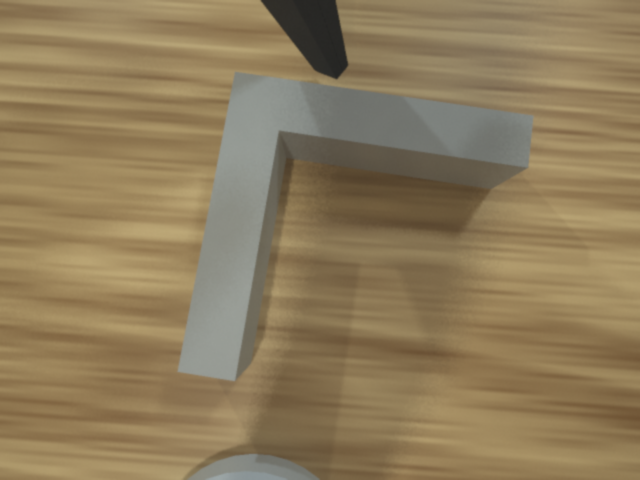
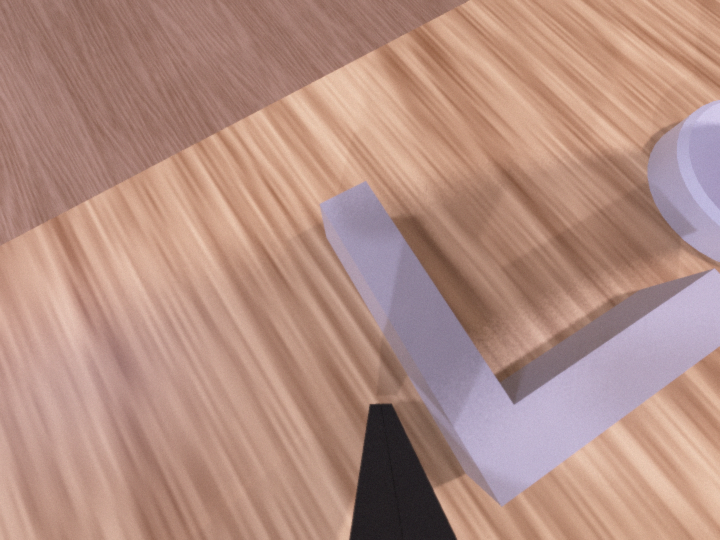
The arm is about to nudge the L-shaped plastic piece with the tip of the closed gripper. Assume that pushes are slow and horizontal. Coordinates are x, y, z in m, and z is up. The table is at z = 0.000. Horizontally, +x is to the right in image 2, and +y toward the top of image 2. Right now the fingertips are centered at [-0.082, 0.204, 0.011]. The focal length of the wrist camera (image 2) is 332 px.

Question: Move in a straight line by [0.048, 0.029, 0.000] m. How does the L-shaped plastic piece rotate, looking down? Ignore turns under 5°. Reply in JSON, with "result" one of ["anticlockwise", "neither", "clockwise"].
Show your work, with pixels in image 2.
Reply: The push goes from [380, 417] to [492, 342].
In image 2, it goes mostly right.
The center of mass is at [500, 342]. Projected to the push's height, it's at [493, 343].
The push's line passes through the center of mass.
Pushing right, through the center of mass, slides it with almost no turn.
Answer: {"result": "neither"}

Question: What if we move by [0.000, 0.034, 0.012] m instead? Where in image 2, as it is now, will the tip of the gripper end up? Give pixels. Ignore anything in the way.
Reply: [380, 328]

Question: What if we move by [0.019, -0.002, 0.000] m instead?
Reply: [427, 423]
